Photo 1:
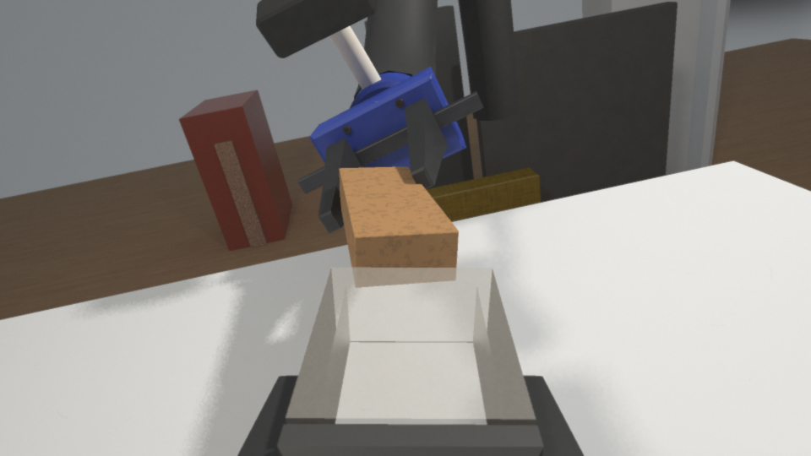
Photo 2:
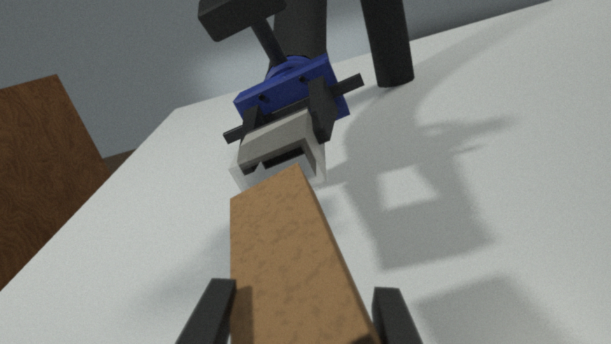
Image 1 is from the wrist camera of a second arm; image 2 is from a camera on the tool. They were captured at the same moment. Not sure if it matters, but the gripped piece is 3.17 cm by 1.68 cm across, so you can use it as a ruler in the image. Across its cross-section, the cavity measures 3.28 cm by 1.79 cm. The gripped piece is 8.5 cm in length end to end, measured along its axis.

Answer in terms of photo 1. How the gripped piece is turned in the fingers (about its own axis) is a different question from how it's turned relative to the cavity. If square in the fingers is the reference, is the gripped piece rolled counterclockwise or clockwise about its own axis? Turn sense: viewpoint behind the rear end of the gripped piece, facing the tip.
Counterclockwise
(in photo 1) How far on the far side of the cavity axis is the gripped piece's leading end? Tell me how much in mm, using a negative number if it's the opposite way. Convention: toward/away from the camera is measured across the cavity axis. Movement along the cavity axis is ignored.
-2.0
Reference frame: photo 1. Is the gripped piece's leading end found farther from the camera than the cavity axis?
No
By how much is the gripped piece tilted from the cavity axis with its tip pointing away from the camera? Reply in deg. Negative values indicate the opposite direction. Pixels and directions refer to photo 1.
-5
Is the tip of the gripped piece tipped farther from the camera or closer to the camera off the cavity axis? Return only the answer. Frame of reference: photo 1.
Closer
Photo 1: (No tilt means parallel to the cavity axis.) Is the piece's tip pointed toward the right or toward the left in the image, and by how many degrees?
Toward the right, 11°
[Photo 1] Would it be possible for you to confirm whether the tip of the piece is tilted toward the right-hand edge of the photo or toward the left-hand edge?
It is tilted toward the right-hand edge.
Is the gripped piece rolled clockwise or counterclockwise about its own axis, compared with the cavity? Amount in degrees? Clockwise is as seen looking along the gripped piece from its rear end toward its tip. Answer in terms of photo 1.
2° counterclockwise
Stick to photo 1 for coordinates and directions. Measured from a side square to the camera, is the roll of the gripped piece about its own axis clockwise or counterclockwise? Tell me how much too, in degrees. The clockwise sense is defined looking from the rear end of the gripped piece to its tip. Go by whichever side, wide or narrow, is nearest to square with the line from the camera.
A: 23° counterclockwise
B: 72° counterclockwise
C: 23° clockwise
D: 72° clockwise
A
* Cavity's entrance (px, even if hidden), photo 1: [411, 309]
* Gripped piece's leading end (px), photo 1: [407, 259]
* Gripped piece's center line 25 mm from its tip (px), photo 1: [394, 230]
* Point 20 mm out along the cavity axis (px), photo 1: [411, 269]
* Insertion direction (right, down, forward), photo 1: [-0.01, 0.43, -0.90]
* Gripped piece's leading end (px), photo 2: [273, 195]
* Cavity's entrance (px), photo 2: [277, 176]
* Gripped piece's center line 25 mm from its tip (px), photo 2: [280, 229]
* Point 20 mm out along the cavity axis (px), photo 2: [273, 197]
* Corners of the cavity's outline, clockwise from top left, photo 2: [239, 173], [300, 147], [316, 179], [256, 202]
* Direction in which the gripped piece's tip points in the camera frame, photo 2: [-0.20, -0.41, 0.89]
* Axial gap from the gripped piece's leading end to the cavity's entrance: 22.5 mm
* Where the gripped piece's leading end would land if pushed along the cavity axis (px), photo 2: [278, 171]
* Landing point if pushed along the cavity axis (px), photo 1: [406, 303]
